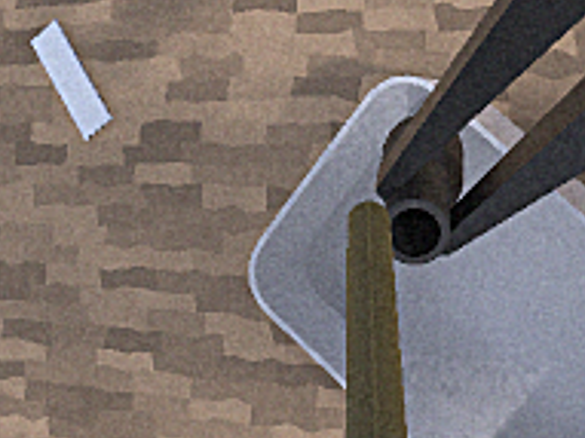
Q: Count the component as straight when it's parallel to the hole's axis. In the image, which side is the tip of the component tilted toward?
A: Left
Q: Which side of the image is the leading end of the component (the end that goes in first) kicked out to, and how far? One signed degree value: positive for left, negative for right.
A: 5°
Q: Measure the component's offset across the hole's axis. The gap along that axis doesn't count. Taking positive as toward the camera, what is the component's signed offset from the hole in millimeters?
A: +4.3 mm
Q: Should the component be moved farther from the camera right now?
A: Yes
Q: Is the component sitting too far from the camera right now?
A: No
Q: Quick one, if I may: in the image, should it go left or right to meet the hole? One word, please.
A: right
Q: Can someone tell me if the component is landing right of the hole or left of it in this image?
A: It's landing left of it.
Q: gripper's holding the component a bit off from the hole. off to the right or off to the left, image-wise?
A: to the left
